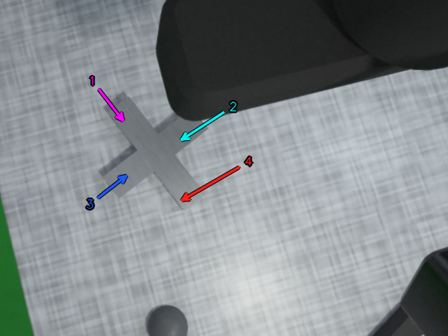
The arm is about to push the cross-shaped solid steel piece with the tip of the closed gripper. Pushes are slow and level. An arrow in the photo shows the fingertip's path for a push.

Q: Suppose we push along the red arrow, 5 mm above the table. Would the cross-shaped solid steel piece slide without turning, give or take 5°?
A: No
